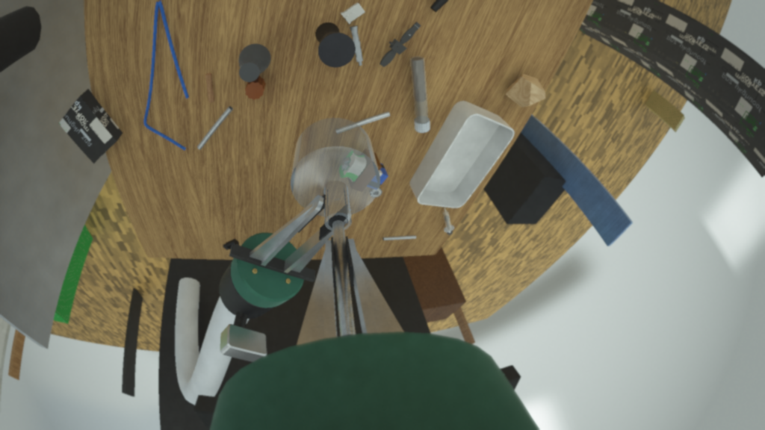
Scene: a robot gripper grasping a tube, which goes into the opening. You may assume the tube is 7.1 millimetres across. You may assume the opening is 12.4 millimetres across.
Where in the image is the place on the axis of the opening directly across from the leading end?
[338, 222]
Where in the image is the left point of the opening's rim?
[328, 223]
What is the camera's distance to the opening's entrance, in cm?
17.3 cm
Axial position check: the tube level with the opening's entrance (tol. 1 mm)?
yes
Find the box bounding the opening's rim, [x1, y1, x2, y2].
[328, 215, 348, 229]
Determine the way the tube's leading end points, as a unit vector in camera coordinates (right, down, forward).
[-0.14, -0.70, 0.70]
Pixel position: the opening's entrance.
[338, 222]
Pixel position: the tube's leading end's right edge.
[343, 223]
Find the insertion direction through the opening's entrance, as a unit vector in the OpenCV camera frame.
[-0.14, -0.70, 0.70]
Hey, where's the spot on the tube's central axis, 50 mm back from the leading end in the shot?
[344, 295]
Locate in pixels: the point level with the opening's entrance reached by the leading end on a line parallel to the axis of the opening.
[338, 224]
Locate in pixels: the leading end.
[338, 224]
